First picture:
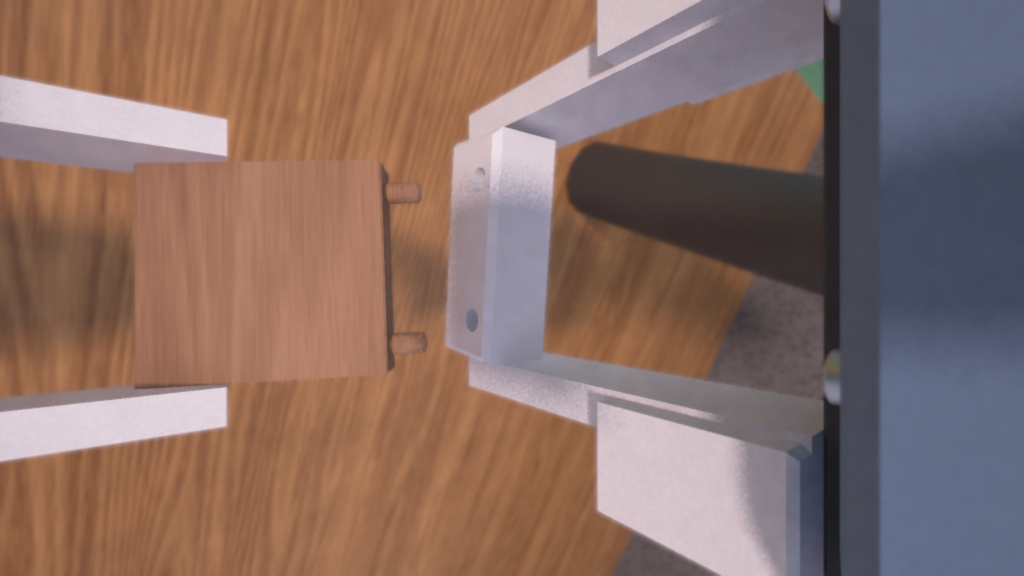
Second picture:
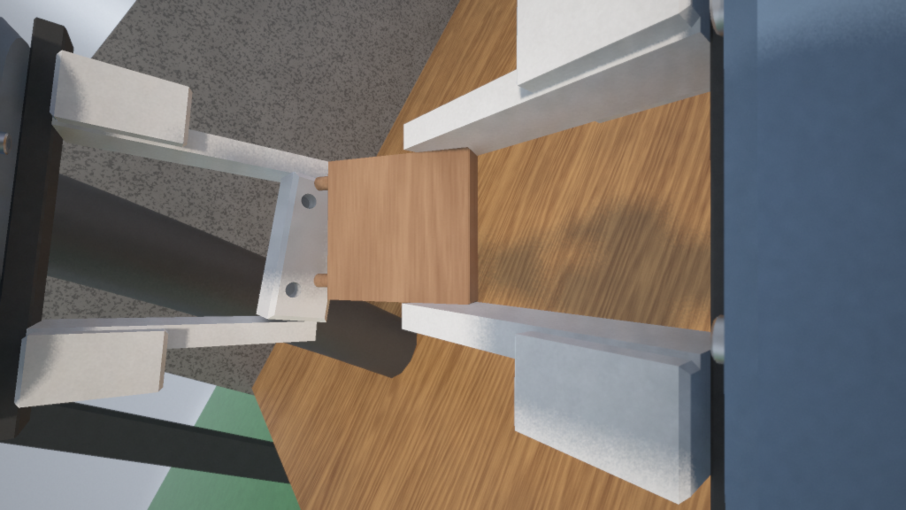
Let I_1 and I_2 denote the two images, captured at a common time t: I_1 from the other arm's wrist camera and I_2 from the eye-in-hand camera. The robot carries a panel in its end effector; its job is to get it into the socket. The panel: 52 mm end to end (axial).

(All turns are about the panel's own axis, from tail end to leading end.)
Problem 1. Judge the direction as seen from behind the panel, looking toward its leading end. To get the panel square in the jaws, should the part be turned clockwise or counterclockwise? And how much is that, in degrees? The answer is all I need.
0 deg
